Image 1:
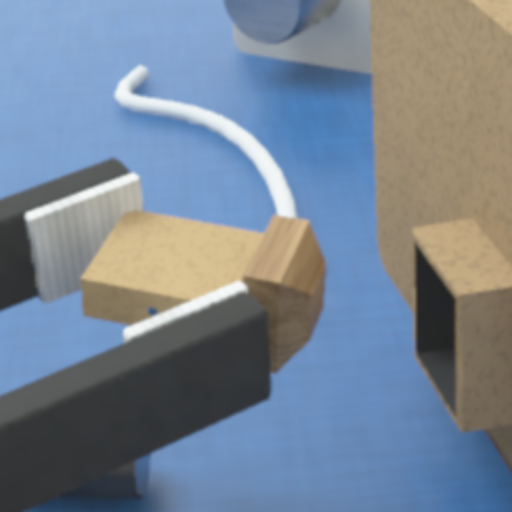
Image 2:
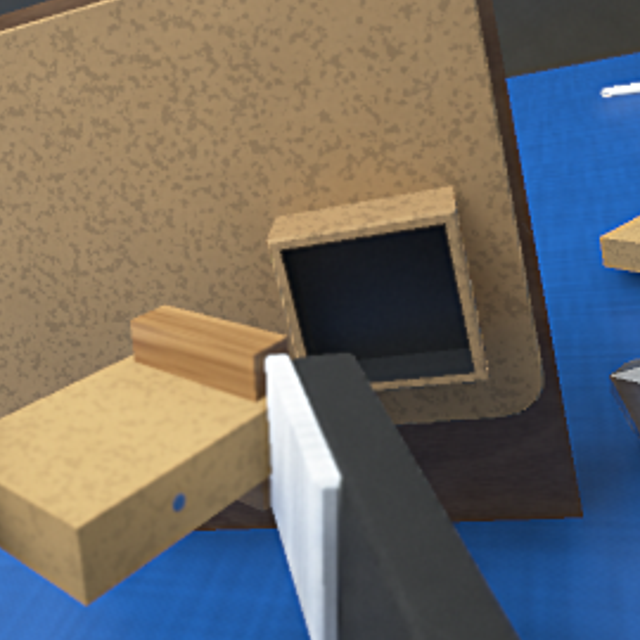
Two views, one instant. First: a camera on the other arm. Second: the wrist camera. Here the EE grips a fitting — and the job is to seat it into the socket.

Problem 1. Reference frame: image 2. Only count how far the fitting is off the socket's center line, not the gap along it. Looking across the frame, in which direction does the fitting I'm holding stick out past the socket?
To the left.
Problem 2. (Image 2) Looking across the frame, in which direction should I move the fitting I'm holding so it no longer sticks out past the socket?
To the right.
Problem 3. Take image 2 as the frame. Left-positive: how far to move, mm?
-12.5 mm
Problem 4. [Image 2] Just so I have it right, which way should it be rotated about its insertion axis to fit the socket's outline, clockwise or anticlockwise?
Anticlockwise
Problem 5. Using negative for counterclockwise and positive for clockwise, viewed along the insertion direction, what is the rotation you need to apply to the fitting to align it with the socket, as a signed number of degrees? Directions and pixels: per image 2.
-9°
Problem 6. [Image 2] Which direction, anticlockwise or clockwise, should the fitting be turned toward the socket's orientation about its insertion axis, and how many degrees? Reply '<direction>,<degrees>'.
anticlockwise,9
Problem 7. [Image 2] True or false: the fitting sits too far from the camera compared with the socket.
True
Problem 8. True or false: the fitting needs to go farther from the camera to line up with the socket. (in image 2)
False
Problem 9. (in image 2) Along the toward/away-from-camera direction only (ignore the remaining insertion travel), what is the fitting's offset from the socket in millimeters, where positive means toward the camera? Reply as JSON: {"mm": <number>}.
{"mm": -5.5}
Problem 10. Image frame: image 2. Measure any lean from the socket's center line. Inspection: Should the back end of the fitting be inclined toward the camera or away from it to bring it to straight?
The back end should be inclined 4° toward the camera.
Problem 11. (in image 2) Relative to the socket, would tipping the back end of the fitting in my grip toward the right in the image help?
Yes
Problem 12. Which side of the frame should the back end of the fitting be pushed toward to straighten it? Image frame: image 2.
Right
